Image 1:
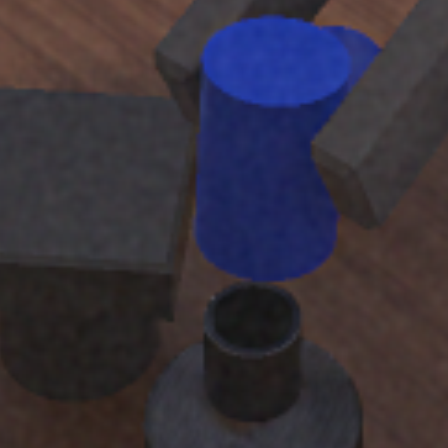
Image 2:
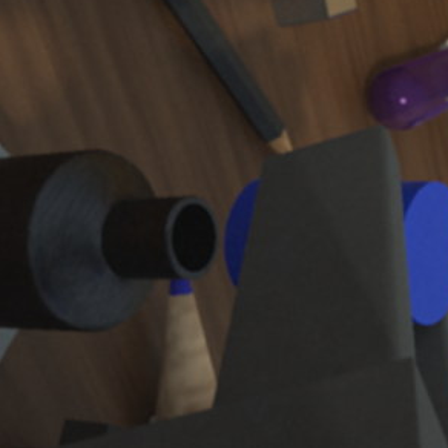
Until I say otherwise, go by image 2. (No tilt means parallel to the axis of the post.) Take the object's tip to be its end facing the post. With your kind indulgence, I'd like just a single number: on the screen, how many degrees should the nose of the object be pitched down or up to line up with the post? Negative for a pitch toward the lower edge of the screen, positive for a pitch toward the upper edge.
-4.5°

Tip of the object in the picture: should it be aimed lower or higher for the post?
lower

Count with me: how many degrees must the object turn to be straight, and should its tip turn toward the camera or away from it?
4.0 degrees, toward the camera.

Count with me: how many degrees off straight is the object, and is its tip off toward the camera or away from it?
4.0 degrees, away from the camera.

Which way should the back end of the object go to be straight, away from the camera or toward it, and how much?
Away from the camera, 4.0 degrees.

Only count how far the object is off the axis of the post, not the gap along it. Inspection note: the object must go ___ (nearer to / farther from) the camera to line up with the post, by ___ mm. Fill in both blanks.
Farther from, 1.8 mm

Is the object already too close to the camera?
Yes
